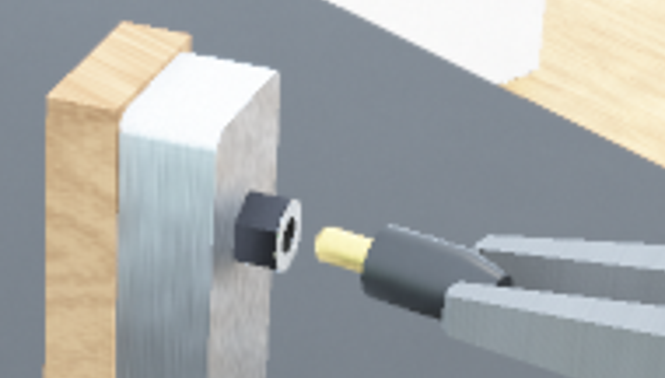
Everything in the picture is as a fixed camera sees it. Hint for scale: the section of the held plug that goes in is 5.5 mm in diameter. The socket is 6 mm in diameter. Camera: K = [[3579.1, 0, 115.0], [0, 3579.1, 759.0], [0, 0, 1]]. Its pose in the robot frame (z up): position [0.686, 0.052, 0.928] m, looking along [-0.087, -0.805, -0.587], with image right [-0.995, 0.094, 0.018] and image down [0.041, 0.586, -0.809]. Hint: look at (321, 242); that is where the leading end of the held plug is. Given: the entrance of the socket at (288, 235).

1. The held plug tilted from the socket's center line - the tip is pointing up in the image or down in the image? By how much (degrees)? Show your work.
Tip at (321, 242)
20 mm back along its center line: (430, 277)
If it were straight, that would be at (441, 267)
The difference has a component of 11.4 px down in the image
At about 6.47 px/mm, that's 11.4 / 6.47 = 1.8 mm
Its back end leans asin(1.8 / 20) = 5° that way, so its tip points up in the image
Final answer: up, 5°
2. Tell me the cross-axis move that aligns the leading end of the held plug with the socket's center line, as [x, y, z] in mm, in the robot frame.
[1.3, 2.4, 1.5]
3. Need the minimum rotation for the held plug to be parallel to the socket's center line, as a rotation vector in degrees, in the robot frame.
[0, -1, 12]
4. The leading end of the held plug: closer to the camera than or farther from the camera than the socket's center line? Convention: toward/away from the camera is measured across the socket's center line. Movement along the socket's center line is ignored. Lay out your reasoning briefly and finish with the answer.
Tip at (321, 242), socket at (288, 235)
Gap along the axis ≈ 4.6 mm
Pushed straight in, it lands at (294, 236)
Its miss has a component of 5.7 px farther from the camera
Scale that way ≈ 1.85 px/mm
Offset = 5.7 / 1.85 = 3.1 mm
Final answer: farther
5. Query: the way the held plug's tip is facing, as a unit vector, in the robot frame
[0.77, -0.64, -0.01]
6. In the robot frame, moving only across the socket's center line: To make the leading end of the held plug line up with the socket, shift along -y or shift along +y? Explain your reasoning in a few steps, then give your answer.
Move down in the image ≈ 0.0 mm, along [0.23, 0.43, -0.88]
Move farther from the camera ≈ -3.1 mm, along [-0.42, -0.77, -0.48]
y: 0.0 × 0.43 + -3.1 × -0.77 = 2.4 mm
Final answer: +y
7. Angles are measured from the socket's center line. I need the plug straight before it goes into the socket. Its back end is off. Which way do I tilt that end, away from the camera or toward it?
Away from the camera.
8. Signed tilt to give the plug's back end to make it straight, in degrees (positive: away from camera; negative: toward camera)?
+10°
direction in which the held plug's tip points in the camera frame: [-0.82, -0.34, 0.46]
